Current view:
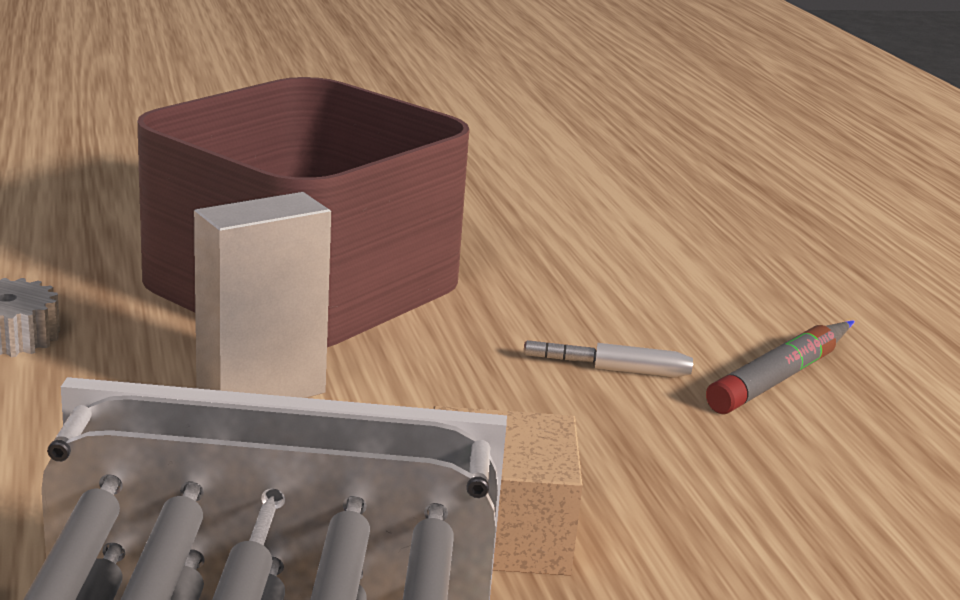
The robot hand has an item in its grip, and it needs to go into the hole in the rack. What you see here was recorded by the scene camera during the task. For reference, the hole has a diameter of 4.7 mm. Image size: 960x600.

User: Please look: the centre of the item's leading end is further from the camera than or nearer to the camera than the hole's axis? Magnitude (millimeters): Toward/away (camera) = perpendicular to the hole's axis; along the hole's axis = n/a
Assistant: nearer, 1.4 mm
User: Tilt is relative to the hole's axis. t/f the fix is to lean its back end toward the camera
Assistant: false
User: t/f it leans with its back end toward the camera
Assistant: true
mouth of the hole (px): (273, 498)
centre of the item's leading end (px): (272, 497)
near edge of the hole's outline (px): (275, 491)
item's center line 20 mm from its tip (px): (257, 539)
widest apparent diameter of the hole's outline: 18 px
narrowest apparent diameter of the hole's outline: 15 px
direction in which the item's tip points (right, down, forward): [0.04, -0.38, 0.92]
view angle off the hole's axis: 35°
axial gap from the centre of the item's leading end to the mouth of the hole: 1.5 mm
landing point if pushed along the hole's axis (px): (273, 494)
